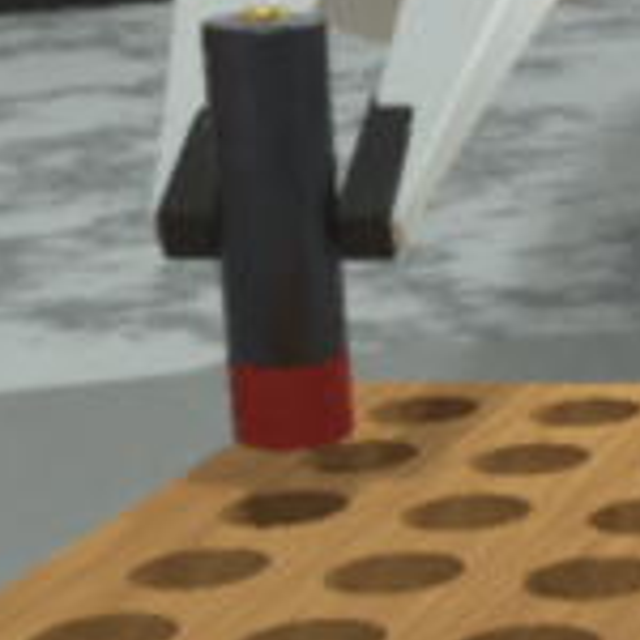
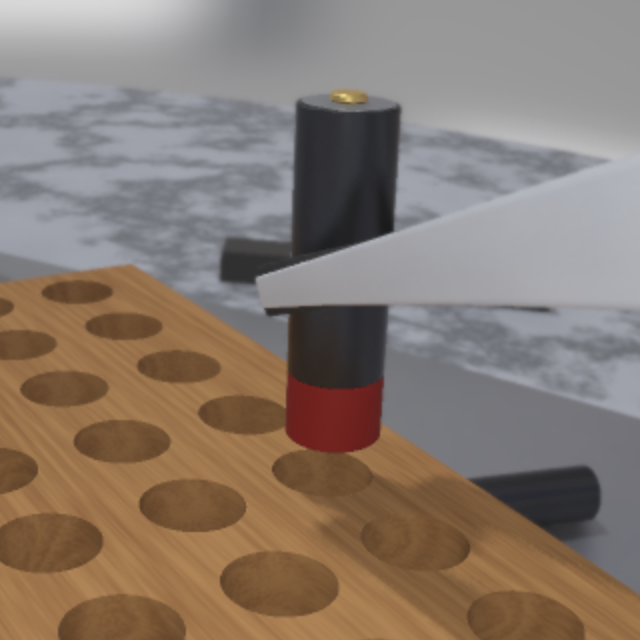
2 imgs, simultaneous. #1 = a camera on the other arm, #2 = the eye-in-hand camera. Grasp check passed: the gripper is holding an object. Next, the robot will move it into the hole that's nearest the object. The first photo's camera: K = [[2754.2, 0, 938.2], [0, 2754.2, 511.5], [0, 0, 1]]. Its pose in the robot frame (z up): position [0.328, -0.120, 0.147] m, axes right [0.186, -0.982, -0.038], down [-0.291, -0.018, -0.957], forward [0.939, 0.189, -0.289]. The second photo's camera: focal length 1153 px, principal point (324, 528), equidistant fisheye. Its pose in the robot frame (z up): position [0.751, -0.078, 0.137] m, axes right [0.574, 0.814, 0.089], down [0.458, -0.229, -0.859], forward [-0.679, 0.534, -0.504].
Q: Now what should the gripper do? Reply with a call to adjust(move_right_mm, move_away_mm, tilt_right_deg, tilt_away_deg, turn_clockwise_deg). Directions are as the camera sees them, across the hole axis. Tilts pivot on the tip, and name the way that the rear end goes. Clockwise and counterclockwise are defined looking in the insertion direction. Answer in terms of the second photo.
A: adjust(-1.0, 2.9, 3, 1, 0)
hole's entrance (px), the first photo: (283, 508)
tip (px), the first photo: (294, 436)
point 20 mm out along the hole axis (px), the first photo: (265, 347)
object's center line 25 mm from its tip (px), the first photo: (279, 232)
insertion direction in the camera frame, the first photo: [0.04, 0.96, 0.29]
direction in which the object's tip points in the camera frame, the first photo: [0.00, 0.95, 0.32]
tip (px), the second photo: (332, 432)
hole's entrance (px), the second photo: (322, 471)
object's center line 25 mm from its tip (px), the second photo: (340, 275)
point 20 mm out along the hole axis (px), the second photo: (334, 353)
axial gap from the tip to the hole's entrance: 8.3 mm
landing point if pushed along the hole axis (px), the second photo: (327, 481)
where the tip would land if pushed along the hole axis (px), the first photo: (301, 502)
